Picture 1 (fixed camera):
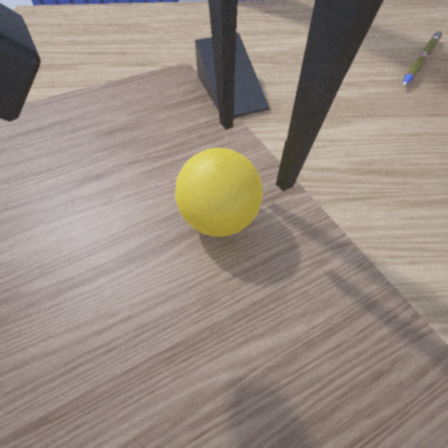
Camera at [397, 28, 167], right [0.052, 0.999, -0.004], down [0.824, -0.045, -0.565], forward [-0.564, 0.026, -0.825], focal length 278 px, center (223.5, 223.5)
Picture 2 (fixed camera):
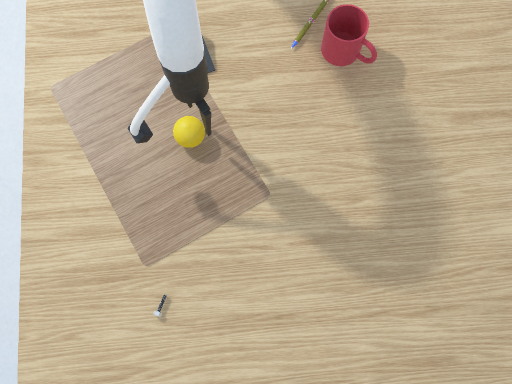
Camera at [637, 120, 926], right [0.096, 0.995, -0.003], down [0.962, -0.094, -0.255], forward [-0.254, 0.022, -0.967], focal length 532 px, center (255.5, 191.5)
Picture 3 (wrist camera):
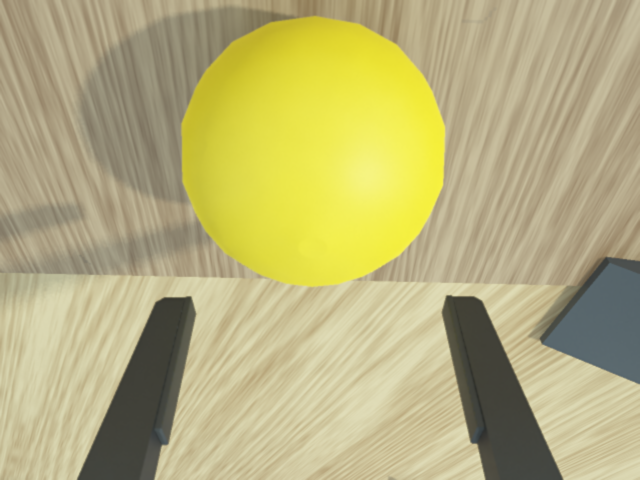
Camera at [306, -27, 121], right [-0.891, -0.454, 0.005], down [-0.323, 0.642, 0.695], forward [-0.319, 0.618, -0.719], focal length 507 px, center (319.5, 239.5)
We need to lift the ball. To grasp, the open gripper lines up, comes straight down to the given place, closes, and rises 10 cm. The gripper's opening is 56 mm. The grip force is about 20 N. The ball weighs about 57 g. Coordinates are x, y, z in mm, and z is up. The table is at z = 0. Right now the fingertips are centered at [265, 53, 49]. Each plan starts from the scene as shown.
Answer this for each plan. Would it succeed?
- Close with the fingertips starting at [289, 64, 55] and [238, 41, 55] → No
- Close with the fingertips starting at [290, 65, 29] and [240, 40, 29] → No
